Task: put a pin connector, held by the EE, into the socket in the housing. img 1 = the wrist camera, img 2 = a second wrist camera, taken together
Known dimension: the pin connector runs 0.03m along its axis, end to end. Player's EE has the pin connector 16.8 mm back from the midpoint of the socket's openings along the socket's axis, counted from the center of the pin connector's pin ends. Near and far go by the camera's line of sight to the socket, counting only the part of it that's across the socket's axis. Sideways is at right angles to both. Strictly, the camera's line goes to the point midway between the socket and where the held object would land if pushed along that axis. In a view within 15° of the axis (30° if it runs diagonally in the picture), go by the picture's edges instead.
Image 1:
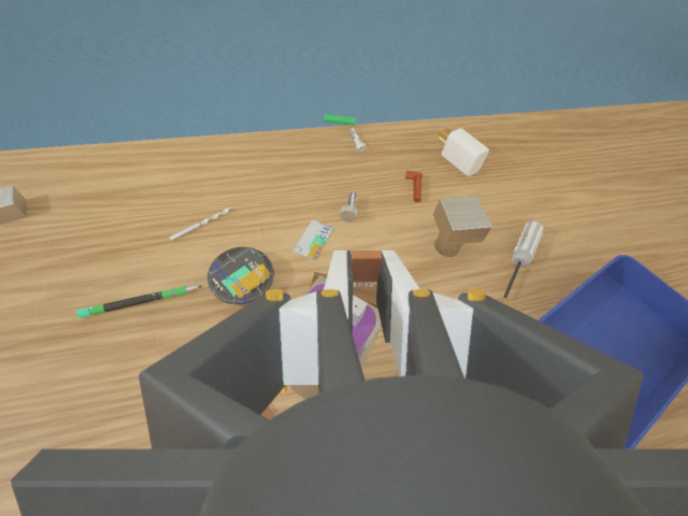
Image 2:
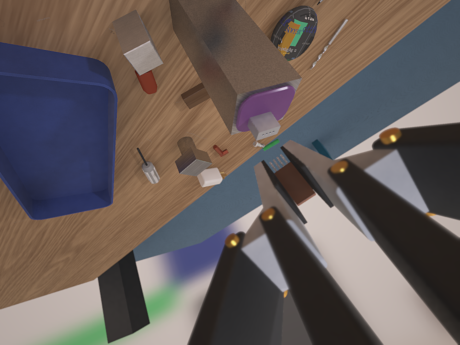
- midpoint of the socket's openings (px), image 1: x=349, y=301
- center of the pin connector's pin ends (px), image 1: x=363, y=285
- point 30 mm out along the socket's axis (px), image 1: x=356, y=269
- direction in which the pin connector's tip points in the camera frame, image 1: [0.00, 0.46, 0.89]
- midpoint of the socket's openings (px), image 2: x=268, y=133
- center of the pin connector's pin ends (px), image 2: x=275, y=158
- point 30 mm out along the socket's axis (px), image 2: x=294, y=173
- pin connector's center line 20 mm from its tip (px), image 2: x=295, y=184
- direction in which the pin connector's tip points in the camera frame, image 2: [-0.44, -0.75, 0.49]
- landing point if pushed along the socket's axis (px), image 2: x=261, y=137
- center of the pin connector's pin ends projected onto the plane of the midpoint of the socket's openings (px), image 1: x=358, y=302
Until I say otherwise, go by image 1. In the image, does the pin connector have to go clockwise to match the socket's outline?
Yes.
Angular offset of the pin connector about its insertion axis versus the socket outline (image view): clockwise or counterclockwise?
counterclockwise
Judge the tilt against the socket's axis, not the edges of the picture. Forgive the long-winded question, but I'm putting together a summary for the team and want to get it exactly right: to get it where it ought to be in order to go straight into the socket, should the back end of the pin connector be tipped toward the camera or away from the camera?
Away
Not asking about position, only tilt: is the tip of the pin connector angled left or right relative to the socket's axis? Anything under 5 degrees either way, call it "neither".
neither
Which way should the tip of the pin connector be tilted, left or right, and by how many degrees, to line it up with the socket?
Left, 3 degrees
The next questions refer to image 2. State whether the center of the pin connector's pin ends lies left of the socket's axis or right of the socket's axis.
left
